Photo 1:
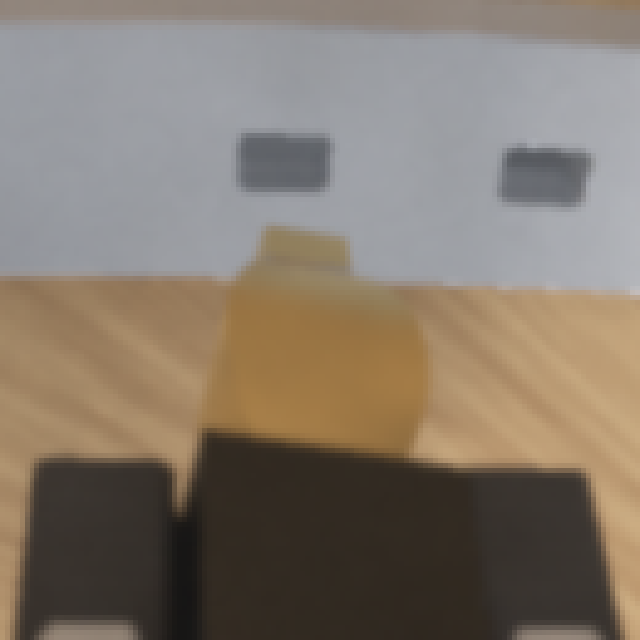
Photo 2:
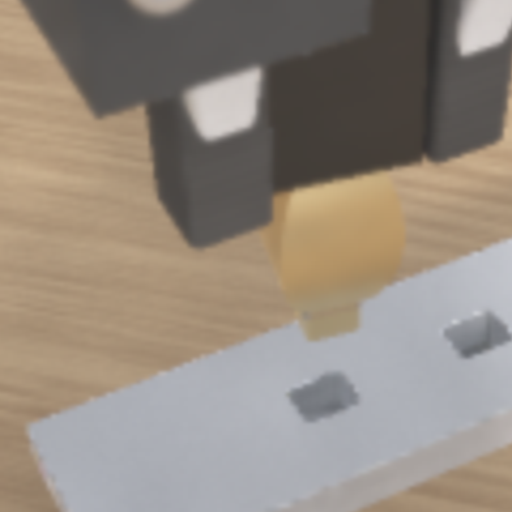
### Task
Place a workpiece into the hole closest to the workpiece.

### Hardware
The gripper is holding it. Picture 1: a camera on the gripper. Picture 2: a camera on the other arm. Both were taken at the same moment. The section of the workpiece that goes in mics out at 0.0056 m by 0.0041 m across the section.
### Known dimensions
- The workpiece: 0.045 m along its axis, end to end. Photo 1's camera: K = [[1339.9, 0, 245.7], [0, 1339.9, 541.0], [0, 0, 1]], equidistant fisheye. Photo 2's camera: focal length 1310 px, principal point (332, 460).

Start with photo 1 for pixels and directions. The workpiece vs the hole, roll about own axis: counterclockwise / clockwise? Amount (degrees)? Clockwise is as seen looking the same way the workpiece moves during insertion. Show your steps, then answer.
Across its leading end, its midline runs from (257, 247) to (342, 262)
Matched to the hole, that would run from (256, 253) to (343, 256)
So it's rolled about 10° clockwise
So: clockwise, 10°

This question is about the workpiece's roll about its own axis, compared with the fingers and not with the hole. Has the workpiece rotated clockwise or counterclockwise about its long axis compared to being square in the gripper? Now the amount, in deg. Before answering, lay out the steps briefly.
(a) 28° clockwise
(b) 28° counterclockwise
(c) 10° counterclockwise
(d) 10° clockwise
Across its leading end, its midline runs from (257, 247) to (342, 262)
Square in the fingers, that would run from (256, 253) to (343, 256)
So it's rolled about 10° clockwise
So: d

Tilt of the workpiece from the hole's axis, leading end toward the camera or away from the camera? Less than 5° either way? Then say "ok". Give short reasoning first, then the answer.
If it were straight, the workpiece would be seen about 37° from end-on
It's seen about 37° from end-on
Its rear end leans 37 - 37 = 0°
So: ok
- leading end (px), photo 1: (300, 254)
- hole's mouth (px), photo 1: (284, 164)
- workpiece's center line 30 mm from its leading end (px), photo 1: (325, 635)
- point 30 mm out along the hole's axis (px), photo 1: (302, 474)
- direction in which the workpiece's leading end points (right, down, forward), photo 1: [-0.01, -0.76, 0.65]
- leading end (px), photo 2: (327, 322)
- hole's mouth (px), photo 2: (323, 396)
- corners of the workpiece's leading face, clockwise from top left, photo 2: (294, 314), (348, 301), (362, 330), (306, 344)
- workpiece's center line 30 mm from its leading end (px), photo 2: (326, 61)
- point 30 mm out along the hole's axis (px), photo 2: (320, 169)
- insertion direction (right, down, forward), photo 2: [0.00, 0.61, 0.80]
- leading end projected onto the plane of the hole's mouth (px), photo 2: (328, 393)
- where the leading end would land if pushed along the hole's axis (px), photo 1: (293, 163)
